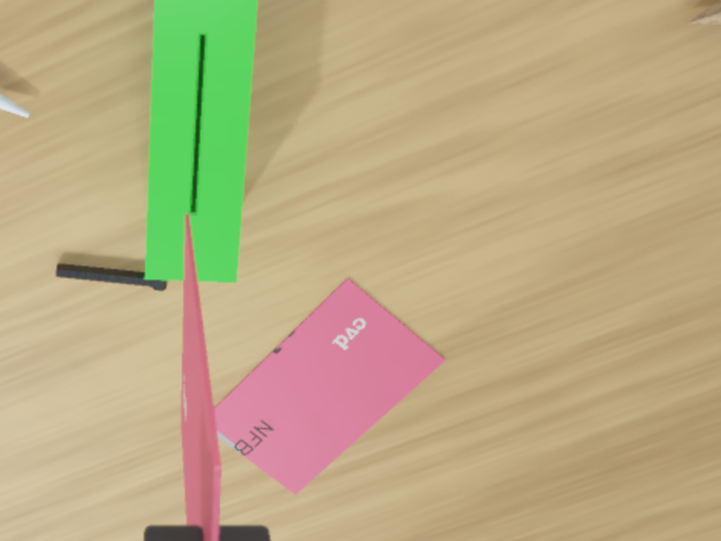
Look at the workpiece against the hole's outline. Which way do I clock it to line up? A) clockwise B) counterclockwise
A
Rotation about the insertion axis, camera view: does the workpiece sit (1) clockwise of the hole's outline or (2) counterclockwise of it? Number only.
2
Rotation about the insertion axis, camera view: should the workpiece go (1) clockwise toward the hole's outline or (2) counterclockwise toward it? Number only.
1
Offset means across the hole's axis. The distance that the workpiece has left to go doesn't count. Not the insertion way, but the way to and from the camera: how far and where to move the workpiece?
30 mm closer to the camera
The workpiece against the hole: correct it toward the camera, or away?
toward the camera
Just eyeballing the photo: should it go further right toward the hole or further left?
It should go further right.
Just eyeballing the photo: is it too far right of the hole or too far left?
It's too far left.
